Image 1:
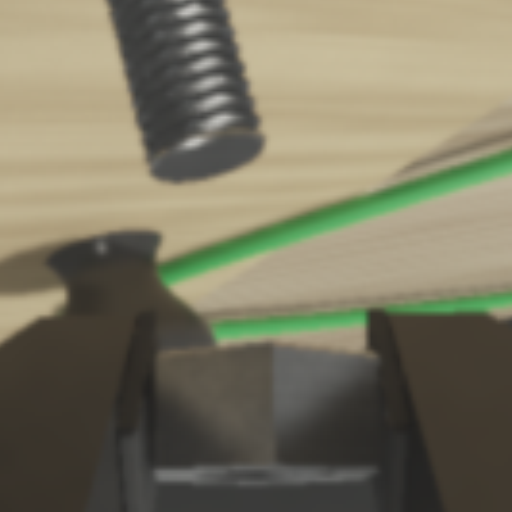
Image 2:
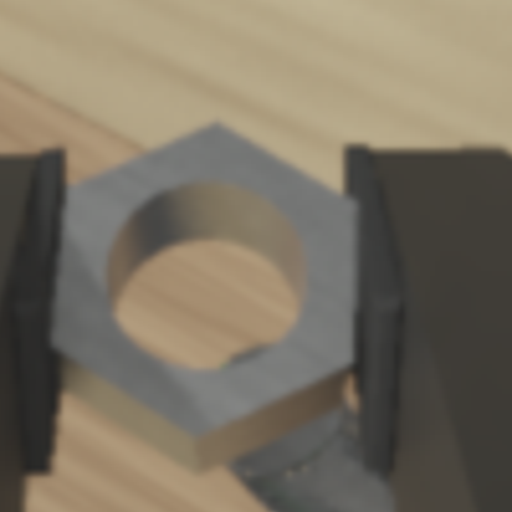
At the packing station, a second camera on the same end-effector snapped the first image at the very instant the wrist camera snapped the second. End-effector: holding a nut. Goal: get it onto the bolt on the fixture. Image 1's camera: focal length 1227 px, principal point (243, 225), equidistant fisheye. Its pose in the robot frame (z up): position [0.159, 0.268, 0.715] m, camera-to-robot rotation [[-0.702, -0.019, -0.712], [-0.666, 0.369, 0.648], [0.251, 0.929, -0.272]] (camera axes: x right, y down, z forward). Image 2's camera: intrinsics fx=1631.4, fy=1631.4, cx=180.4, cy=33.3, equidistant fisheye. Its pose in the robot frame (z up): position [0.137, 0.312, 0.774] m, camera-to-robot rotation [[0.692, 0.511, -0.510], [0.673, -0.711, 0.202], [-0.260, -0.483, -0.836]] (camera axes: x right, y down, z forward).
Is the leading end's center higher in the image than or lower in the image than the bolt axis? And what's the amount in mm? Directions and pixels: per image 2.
Higher, 0.1 mm
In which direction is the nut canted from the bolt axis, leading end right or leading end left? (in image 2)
Left
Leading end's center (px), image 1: (262, 362)
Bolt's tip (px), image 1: (208, 161)
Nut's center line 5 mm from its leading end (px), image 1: (263, 445)
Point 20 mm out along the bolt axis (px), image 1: (291, 472)
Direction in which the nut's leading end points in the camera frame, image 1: [-0.01, -0.96, 0.28]
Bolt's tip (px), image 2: (268, 407)
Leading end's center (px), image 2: (207, 326)
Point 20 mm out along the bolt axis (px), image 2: (170, 277)
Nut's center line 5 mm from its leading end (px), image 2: (207, 288)
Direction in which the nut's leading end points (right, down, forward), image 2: [0.02, 0.50, 0.87]
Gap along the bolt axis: 13.2 mm
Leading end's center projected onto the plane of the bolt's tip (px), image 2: (267, 404)
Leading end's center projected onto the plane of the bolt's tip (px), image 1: (209, 161)
